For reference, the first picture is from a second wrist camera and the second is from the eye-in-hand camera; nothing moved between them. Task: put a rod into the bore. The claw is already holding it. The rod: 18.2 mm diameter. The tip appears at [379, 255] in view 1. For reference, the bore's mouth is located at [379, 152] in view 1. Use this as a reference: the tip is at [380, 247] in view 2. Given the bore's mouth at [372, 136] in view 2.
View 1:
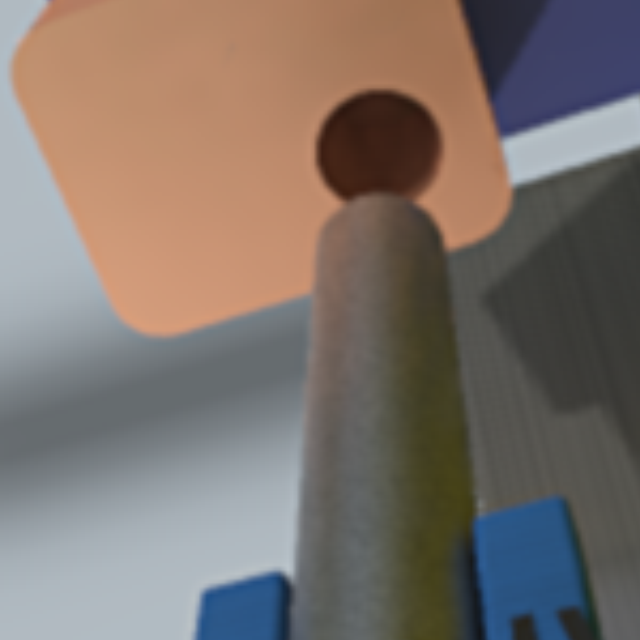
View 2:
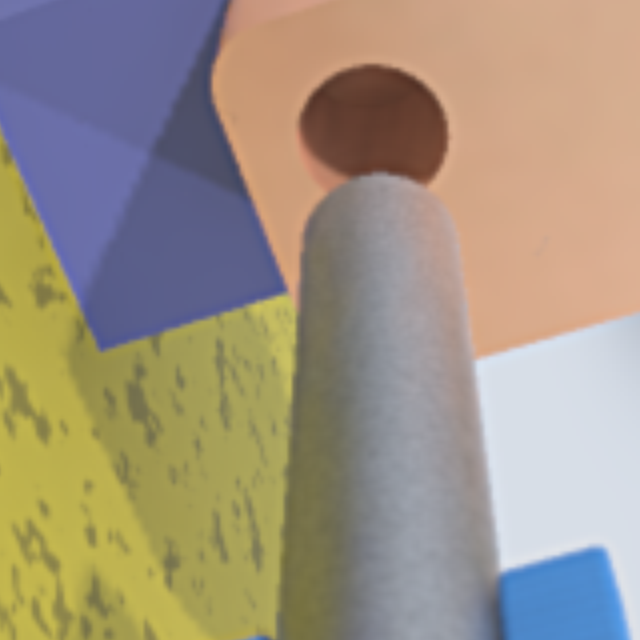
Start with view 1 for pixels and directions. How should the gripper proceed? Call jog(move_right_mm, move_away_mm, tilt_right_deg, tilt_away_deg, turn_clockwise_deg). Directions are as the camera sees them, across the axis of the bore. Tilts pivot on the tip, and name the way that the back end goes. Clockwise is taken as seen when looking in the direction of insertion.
jog(0.4, -0.7, 0, 0, 0)
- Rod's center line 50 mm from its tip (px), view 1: [385, 441]
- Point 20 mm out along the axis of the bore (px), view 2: [374, 190]
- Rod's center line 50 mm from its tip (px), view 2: [387, 469]
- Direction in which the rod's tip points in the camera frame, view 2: [0.06, -0.51, 0.86]
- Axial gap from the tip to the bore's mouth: 39.7 mm
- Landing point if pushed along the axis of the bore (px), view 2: [375, 131]
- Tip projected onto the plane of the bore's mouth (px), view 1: [376, 156]
